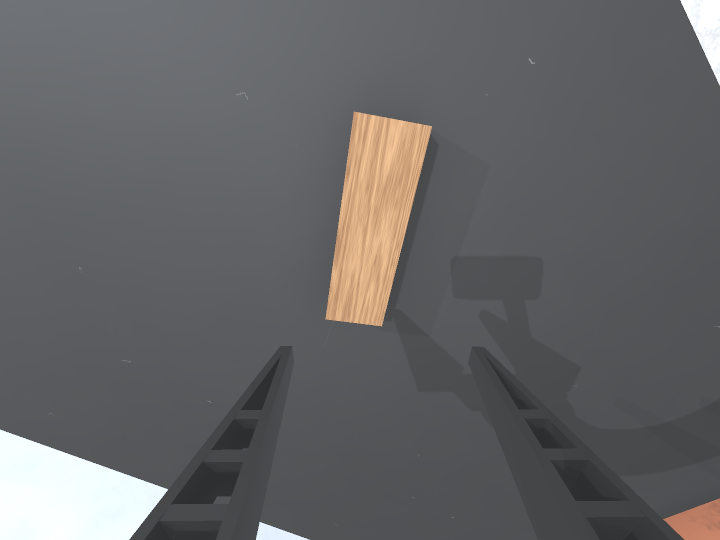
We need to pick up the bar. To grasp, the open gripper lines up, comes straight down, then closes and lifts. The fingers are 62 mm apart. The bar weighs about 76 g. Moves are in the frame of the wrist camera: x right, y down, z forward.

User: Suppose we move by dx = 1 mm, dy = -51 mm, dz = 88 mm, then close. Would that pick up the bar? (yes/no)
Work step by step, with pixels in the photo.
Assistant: Open fingertips: (324, 237) and (420, 238)
Their height above the table: 18 mm
Way in: clear.
The fingers overlap it by 5 mm from their tips.
Width at the pads: 43 mm
Once gripped, the pads press on it about 10° from head-on.
Weight: about 76 g
Center of mass: (369, 231), 2 mm horizontally from the middle of where it's gripped
The pads can hold that.
Answer: yes

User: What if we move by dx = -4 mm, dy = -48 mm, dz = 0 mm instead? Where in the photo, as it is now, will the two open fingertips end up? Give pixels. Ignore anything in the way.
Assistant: (281, 215) and (458, 217)

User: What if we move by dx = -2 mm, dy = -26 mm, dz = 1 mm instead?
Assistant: (289, 278) and (463, 279)

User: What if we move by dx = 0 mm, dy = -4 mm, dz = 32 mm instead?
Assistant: (308, 324) and (443, 325)

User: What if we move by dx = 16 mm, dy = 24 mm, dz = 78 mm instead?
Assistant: (347, 356) and (447, 357)

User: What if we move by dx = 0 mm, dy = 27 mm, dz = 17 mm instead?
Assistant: (302, 408) and (454, 407)

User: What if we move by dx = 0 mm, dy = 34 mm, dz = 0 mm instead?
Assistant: (293, 450) and (469, 449)

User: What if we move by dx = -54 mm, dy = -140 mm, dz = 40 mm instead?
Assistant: (201, 40) and (329, 43)
